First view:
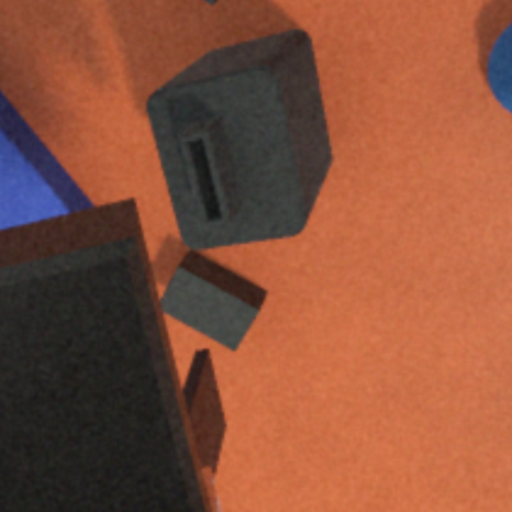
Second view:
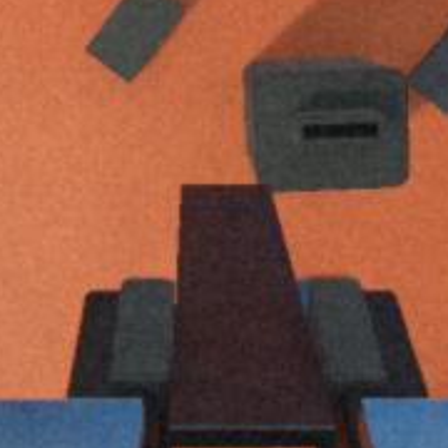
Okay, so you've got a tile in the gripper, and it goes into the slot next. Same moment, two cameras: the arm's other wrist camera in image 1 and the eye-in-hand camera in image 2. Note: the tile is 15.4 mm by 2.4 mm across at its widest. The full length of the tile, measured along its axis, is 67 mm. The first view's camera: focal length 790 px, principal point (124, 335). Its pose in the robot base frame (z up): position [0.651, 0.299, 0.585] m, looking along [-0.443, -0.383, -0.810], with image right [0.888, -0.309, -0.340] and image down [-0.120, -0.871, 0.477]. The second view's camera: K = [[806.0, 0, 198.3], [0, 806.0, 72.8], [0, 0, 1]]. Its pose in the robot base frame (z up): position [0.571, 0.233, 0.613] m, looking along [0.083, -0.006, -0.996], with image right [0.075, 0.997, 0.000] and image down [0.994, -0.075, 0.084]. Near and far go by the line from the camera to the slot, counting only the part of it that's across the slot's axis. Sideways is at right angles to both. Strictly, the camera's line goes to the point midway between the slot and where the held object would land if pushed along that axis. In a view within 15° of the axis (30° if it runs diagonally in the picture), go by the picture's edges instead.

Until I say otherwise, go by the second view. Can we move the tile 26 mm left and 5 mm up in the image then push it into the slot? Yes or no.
No. That move goes the wrong way. Swing the tile's rear end 6.4° up in the image, pivoting on its tip. Roll it 2.3° counterclockwise, as seen from its rear end. Move the tile 26 mm right and 5 mm up in the image. Then push it straight in.
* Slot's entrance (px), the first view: (204, 181)
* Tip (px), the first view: (211, 387)
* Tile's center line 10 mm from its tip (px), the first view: (202, 420)
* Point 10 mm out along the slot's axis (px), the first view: (190, 198)
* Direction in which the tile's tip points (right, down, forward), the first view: [0.24, -0.46, 0.85]
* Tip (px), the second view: (225, 190)
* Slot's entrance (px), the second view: (341, 130)
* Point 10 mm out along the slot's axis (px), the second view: (350, 138)
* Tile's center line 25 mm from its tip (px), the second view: (231, 249)
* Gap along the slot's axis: 34 mm
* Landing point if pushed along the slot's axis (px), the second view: (219, 154)
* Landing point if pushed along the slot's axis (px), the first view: (253, 299)
